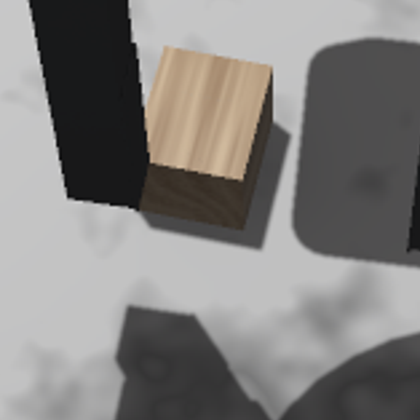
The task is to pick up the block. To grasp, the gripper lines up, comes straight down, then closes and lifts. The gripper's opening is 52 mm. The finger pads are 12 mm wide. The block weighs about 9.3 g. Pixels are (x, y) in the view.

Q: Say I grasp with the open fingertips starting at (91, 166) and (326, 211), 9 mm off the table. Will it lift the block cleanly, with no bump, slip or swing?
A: Yes
